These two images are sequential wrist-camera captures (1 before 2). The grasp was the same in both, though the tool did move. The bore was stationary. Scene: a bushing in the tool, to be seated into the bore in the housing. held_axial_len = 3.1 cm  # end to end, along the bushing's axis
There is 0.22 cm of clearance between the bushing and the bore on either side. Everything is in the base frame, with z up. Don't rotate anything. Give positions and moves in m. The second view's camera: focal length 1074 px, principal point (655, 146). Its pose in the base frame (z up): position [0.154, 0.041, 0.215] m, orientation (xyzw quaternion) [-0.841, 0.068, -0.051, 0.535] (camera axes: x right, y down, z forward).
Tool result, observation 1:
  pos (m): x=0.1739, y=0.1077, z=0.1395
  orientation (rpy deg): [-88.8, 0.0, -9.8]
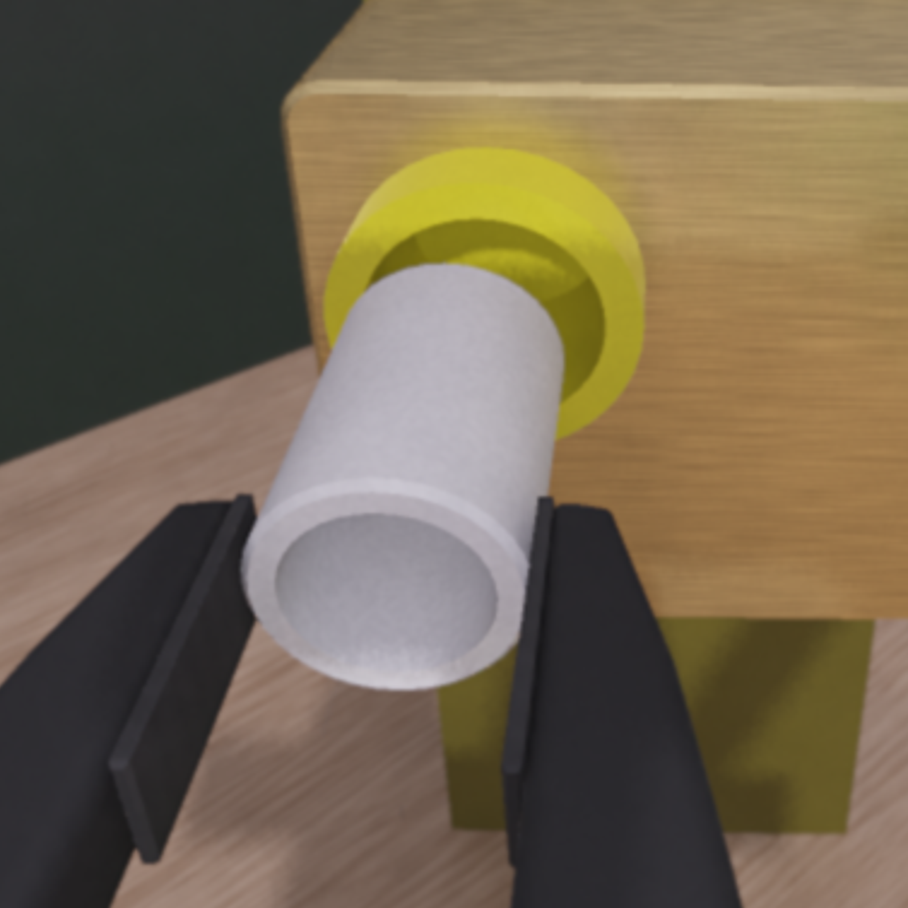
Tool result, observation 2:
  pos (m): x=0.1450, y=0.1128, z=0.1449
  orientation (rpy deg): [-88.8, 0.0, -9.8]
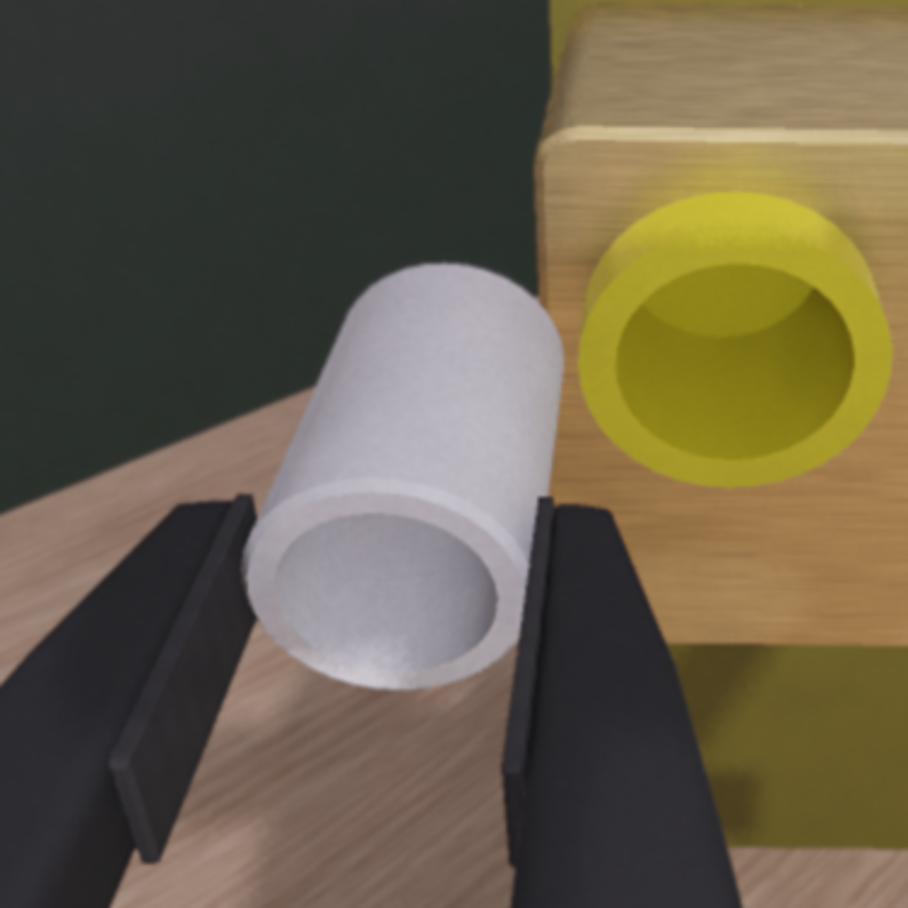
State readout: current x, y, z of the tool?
x=0.1450, y=0.1128, z=0.1449
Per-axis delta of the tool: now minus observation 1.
x=-0.0289, y=0.0051, z=0.0054
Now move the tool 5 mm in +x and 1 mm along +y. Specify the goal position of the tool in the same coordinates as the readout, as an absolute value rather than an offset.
x=0.1500, y=0.1138, z=0.1449
